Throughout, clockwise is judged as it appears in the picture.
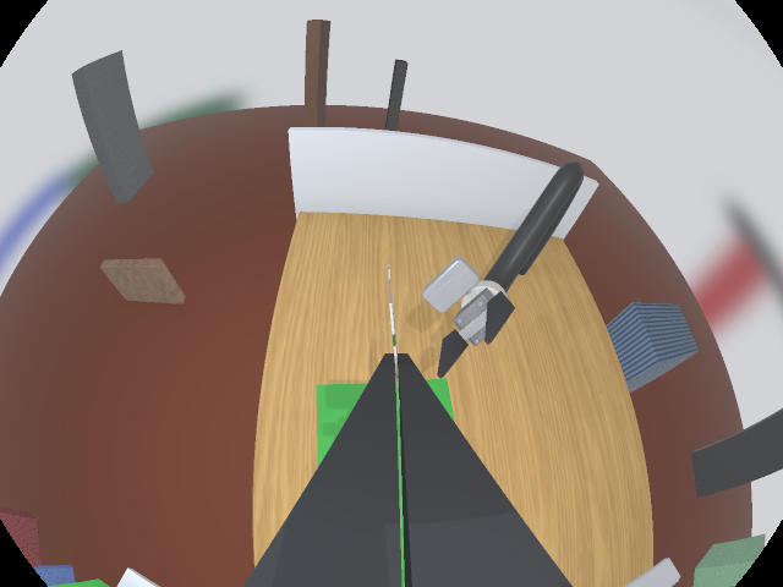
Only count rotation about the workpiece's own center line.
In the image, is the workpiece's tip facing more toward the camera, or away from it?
Away

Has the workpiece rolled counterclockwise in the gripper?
Yes
